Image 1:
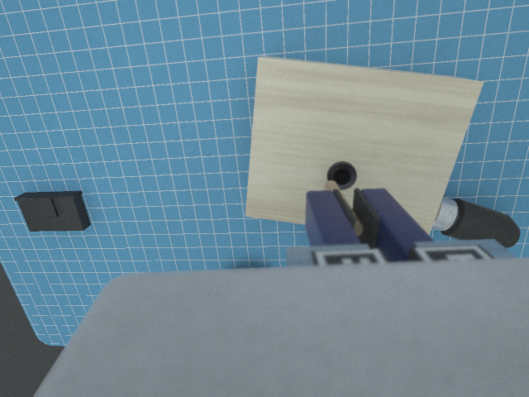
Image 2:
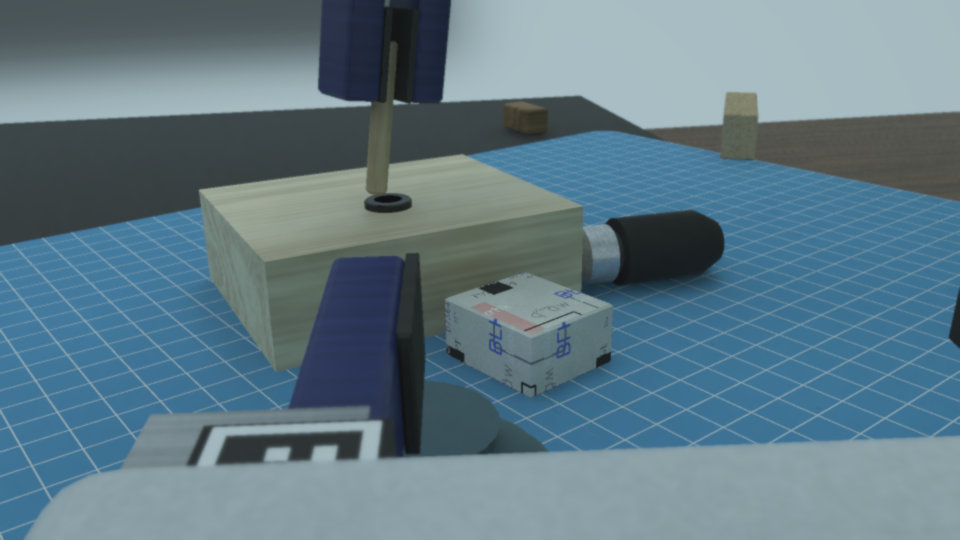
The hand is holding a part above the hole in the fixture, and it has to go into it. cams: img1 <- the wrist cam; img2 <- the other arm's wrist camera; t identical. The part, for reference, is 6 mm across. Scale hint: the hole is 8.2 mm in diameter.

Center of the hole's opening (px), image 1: (342, 176)
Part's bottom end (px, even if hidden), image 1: (330, 185)
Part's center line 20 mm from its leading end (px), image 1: (340, 204)
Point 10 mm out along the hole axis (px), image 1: (344, 184)
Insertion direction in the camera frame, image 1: [0.11, -0.41, 0.91]
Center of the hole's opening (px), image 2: (387, 199)
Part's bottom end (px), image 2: (376, 193)
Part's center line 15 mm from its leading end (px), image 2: (379, 139)
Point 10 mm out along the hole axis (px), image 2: (386, 164)
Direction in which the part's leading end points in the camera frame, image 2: [-0.10, 0.96, 0.28]
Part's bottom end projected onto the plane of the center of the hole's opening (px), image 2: (376, 204)
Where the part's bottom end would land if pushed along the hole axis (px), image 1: (329, 183)

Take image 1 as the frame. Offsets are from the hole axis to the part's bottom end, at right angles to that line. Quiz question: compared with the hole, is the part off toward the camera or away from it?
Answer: Away from it

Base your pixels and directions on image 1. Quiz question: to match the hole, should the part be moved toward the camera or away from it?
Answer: Toward it

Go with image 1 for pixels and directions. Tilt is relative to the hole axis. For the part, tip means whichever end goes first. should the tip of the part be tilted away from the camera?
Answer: yes

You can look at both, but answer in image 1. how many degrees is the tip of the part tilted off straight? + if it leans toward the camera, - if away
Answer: +2°

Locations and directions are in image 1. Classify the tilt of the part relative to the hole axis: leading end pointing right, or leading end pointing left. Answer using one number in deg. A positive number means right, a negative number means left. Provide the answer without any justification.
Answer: -7

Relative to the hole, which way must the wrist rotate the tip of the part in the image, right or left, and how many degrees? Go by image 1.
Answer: Right, 7 degrees

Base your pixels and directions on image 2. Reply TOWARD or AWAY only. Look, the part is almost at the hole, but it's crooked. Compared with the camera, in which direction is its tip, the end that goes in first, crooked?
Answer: TOWARD
